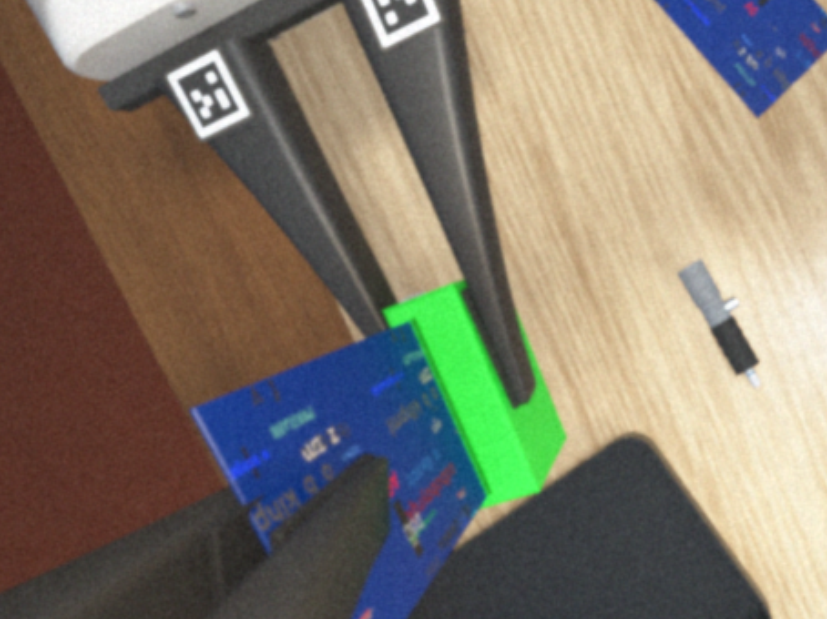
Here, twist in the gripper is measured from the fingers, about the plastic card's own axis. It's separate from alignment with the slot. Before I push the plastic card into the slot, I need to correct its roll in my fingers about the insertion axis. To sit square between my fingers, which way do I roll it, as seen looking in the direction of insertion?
Clockwise
